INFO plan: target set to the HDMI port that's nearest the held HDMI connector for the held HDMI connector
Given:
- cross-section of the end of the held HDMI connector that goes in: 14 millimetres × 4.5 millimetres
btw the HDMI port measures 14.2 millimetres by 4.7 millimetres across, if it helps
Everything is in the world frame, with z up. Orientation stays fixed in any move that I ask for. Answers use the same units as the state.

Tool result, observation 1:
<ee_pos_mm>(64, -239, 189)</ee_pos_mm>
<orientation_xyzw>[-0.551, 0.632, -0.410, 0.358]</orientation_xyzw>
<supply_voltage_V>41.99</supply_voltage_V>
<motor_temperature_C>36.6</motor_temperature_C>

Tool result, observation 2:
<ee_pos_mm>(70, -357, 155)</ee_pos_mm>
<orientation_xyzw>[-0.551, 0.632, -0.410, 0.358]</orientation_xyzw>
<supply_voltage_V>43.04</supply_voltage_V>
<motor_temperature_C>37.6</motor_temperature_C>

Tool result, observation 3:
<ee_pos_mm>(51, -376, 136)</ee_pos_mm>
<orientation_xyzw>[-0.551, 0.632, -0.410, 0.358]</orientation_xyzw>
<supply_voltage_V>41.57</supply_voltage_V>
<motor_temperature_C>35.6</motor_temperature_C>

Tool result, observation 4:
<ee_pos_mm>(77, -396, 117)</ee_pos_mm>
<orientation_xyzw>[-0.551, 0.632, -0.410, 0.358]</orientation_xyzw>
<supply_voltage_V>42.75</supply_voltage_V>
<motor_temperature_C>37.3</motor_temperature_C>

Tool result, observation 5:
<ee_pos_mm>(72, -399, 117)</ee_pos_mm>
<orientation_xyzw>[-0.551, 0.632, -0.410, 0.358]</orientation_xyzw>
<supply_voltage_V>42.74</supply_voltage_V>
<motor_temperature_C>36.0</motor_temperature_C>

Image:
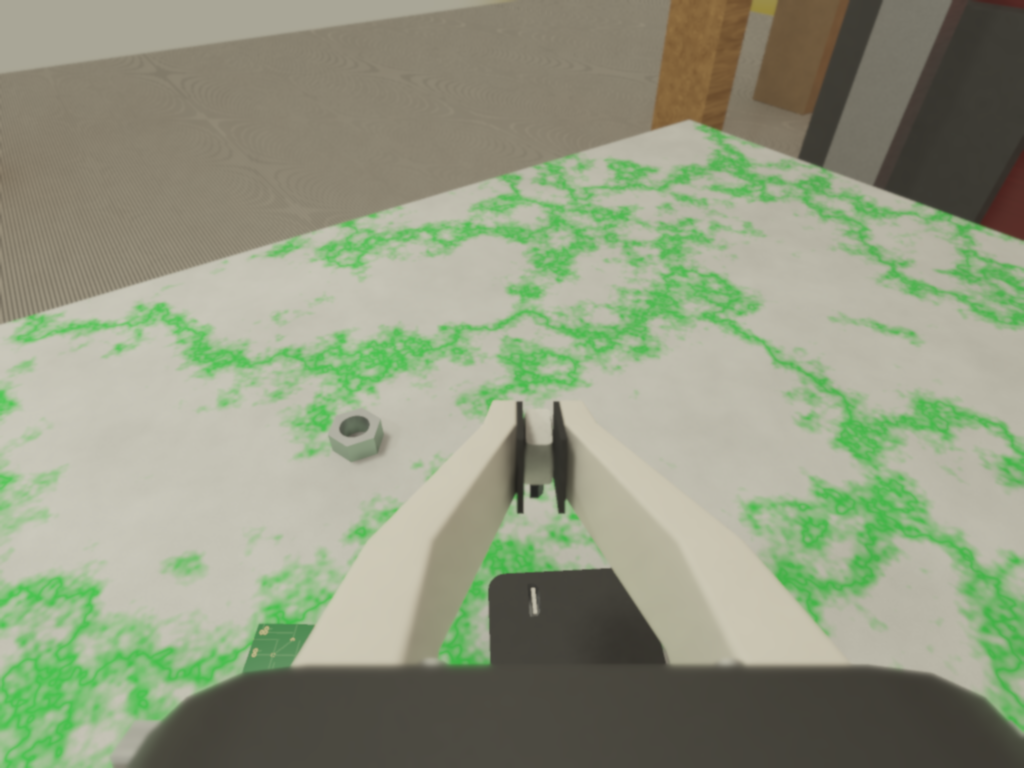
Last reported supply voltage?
42.74 V
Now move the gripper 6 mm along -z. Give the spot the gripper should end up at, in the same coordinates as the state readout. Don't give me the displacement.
(72, -399, 111)
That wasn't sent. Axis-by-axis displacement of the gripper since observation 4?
(-5, -3, 0)
